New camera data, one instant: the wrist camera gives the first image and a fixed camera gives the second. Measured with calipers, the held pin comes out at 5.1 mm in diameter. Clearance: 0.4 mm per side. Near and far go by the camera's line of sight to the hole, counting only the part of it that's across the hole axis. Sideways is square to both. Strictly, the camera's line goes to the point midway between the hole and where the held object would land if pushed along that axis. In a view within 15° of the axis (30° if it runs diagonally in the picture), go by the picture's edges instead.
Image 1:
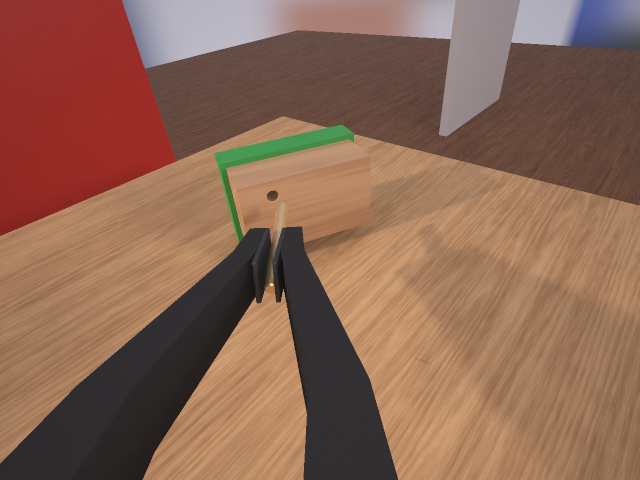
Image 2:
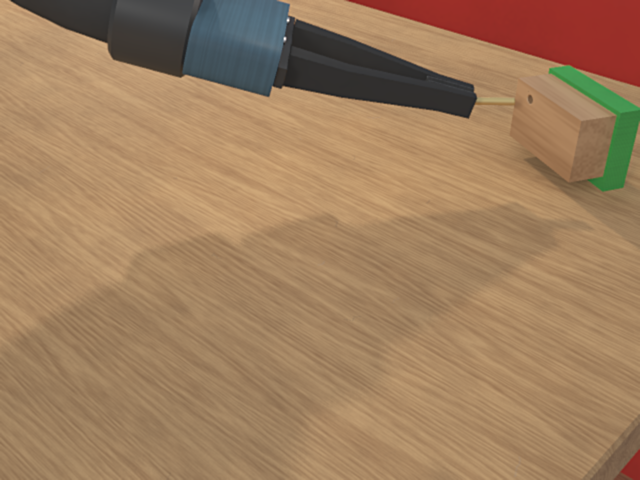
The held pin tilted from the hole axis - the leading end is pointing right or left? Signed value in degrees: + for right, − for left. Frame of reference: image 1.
21
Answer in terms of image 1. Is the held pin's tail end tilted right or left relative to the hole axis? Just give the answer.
left
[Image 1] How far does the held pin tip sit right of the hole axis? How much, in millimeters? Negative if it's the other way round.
1.5
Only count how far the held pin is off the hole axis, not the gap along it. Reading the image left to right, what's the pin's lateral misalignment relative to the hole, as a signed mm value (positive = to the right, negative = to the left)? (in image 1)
+1.5 mm
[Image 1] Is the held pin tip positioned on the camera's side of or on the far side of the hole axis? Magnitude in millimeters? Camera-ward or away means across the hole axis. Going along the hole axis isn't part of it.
0.3 mm to the camera's side
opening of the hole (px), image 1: [272, 196]
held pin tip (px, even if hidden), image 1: [282, 206]
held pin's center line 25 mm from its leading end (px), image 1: [278, 238]
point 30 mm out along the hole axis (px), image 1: [291, 227]
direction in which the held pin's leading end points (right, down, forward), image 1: [0.00, -0.62, 0.79]
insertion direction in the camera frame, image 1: [-0.37, -0.54, 0.75]
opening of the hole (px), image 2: [529, 99]
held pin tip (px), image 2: [514, 101]
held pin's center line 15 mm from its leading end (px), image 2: [491, 101]
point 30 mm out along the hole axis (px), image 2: [490, 105]
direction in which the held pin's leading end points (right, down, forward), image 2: [1.00, 0.02, -0.02]
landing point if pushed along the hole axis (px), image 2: [531, 99]
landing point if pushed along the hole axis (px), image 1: [275, 194]
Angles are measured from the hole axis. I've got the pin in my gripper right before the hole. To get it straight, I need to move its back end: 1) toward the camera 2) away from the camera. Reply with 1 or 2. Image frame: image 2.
1
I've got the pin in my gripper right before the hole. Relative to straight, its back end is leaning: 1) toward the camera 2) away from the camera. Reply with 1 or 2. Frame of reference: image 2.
2
